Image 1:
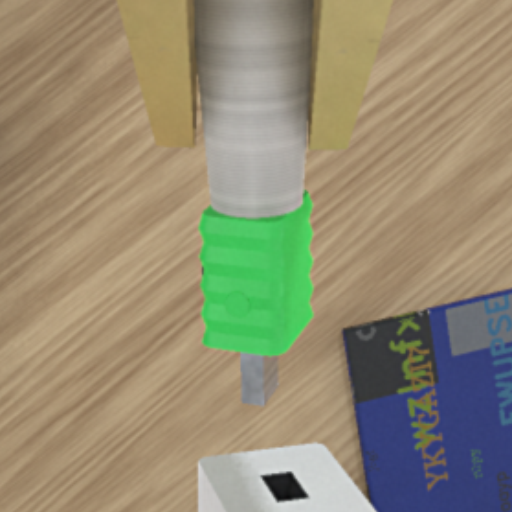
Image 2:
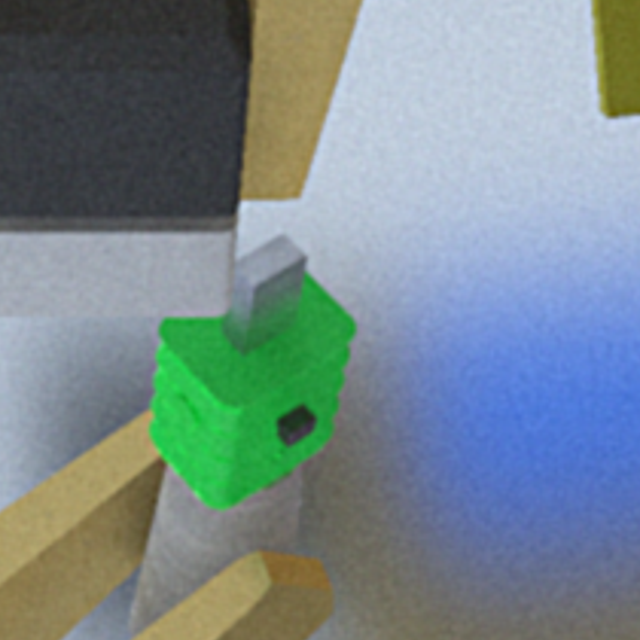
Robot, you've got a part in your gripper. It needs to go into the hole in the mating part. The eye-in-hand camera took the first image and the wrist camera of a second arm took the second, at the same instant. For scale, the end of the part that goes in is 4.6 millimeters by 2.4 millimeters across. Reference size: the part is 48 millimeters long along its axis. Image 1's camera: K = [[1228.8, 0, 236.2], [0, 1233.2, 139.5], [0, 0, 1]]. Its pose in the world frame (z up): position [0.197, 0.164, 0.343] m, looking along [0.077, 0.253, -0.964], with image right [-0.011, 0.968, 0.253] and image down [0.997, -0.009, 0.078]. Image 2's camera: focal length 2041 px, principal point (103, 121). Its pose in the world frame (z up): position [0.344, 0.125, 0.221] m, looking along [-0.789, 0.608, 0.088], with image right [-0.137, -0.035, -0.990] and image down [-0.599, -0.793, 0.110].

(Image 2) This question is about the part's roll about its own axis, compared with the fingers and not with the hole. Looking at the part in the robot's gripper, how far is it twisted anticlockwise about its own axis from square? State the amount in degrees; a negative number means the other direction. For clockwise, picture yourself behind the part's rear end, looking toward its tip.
-20
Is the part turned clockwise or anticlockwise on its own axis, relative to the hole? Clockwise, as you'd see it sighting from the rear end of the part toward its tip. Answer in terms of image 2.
Clockwise
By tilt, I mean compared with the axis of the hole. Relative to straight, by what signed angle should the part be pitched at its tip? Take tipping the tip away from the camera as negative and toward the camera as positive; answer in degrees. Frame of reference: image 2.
+3°
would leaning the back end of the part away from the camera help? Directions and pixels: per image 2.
yes
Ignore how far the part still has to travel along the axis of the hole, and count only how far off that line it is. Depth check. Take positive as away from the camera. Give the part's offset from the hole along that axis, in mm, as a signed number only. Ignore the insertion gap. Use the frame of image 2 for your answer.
+1.6
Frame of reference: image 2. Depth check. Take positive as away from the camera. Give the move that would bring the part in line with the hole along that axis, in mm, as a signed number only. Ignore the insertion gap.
-1.6
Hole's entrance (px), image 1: (284, 486)
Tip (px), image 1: (260, 395)
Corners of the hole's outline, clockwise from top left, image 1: (261, 475), (290, 471), (308, 497), (277, 501)
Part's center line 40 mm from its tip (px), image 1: (253, 11)
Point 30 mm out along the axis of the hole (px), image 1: (291, 183)
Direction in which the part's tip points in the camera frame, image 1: [0.02, 0.96, 0.27]
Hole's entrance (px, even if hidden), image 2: (103, 227)
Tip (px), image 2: (269, 259)
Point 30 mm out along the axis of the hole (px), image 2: (103, 468)
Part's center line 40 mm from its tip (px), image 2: (218, 572)
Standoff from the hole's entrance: 0.0046 m
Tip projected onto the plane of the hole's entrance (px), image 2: (273, 216)
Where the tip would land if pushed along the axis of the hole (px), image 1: (259, 436)
